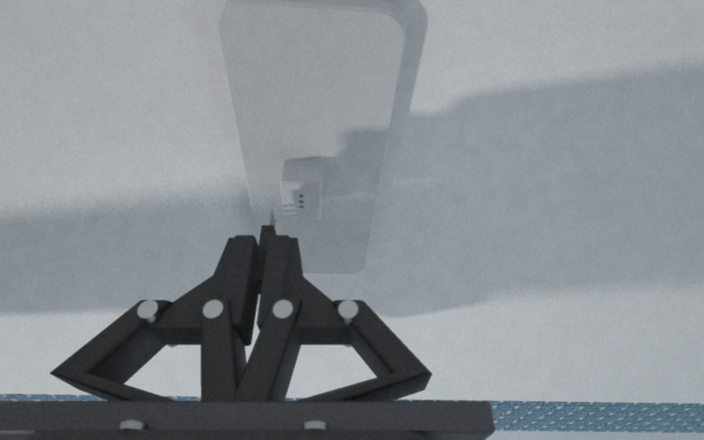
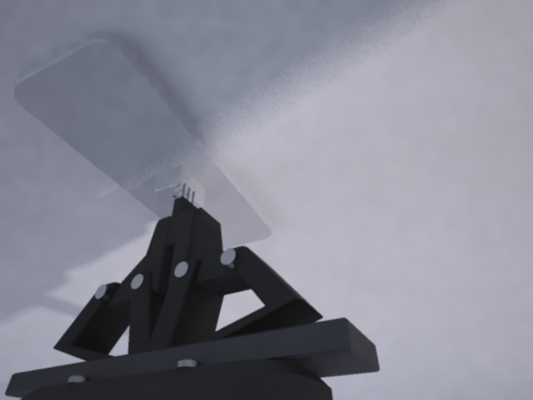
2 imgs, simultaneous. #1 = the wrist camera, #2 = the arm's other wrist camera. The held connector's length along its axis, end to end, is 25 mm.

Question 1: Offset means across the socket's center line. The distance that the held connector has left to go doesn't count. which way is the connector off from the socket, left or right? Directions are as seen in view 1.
left
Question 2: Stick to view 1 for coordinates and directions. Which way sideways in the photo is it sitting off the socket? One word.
left
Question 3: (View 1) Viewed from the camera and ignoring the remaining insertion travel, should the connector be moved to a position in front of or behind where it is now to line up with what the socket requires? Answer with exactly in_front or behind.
in_front
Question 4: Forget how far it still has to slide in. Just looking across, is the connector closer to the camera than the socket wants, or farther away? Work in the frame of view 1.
farther away
